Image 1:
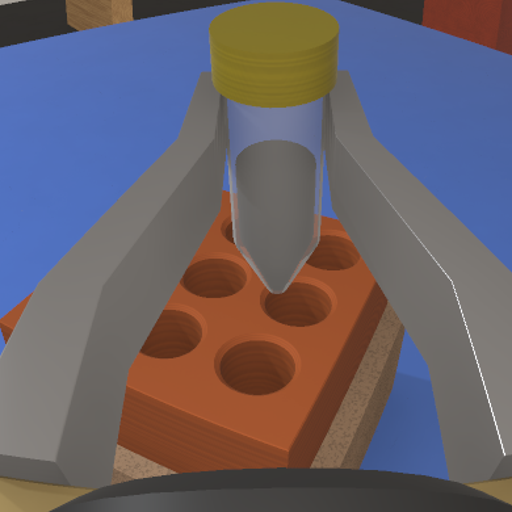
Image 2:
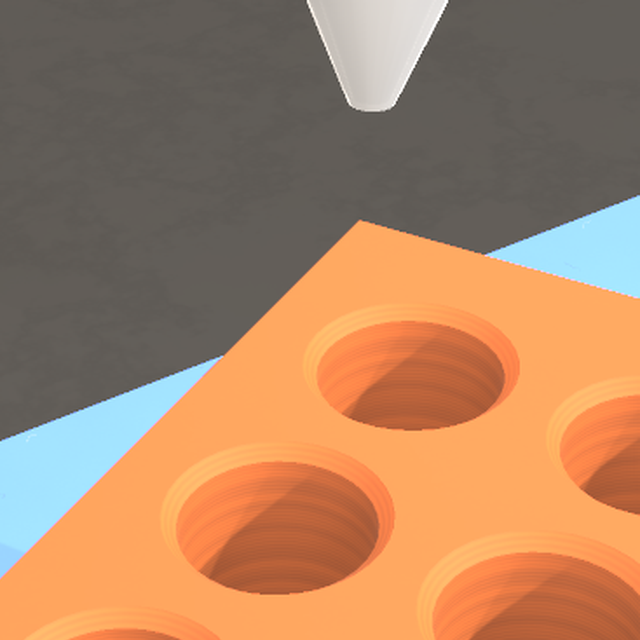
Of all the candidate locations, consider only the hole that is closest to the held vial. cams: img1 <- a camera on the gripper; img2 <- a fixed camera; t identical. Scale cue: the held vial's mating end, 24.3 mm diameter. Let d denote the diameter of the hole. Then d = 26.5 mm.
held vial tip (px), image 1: (277, 286)
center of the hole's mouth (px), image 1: (257, 362)
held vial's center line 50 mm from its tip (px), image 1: (275, 151)
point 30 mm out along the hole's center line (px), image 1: (257, 299)
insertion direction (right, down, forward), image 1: [-0.02, 0.91, 0.42]
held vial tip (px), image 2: (371, 102)
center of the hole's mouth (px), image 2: (410, 363)
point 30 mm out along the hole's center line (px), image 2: (414, 181)
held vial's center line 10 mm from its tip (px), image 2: (375, 30)
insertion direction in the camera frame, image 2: [0.08, 0.78, 0.61]
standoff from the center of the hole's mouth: 39.3 mm
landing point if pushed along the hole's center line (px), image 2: (369, 343)
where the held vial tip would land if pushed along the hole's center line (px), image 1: (274, 372)
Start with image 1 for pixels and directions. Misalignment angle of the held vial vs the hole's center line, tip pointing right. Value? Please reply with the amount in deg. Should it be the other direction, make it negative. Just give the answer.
+1.8
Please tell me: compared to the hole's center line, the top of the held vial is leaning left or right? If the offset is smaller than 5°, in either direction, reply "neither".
neither
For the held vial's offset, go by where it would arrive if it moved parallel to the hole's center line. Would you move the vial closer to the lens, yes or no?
No
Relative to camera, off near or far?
Near
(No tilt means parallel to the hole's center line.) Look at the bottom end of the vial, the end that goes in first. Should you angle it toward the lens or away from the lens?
toward
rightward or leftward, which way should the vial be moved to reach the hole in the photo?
leftward
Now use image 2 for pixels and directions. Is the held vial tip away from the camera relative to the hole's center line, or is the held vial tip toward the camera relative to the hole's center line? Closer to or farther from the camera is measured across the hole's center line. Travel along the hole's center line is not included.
away
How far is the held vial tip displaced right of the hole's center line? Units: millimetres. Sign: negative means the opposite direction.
-5.7
